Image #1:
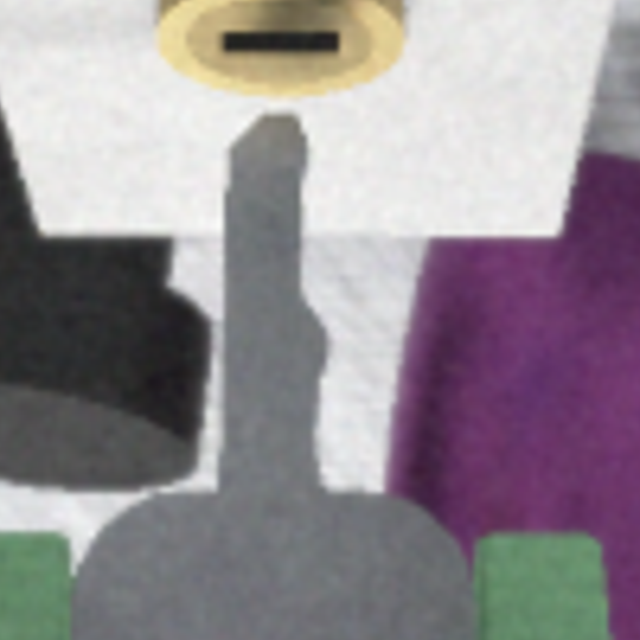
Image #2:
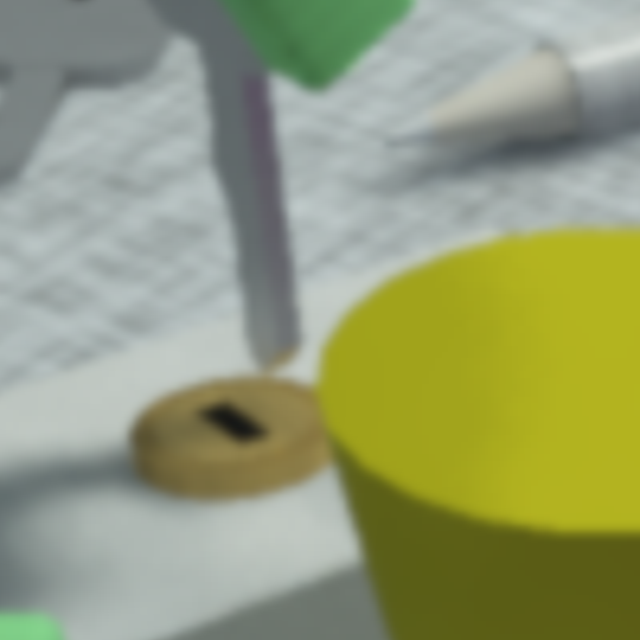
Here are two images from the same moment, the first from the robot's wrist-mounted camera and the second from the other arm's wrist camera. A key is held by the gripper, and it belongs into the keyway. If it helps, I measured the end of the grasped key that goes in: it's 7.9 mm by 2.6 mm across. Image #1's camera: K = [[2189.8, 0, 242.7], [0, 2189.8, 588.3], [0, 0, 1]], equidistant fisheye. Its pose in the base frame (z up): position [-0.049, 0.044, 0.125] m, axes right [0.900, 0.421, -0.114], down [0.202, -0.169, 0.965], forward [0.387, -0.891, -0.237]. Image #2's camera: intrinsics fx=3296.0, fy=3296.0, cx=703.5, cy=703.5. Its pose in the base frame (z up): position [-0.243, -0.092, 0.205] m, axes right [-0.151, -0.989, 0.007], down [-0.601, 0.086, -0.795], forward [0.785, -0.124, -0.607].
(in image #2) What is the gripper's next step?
Shift the key 0.41 cm left and 0.20 cm towards the camera. Then slide it straight in.
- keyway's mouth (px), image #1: (280, 42)
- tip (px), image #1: (281, 120)
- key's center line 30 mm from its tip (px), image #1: (275, 504)
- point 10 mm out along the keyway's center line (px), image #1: (278, 164)
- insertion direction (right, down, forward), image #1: [0.02, -0.97, 0.24]
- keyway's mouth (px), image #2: (233, 423)
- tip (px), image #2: (272, 364)
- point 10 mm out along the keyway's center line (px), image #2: (218, 321)
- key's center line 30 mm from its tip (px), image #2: (229, 42)
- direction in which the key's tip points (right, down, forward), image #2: [0.05, 0.84, 0.54]
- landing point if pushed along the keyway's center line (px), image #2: (277, 407)
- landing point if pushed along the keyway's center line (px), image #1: (281, 70)
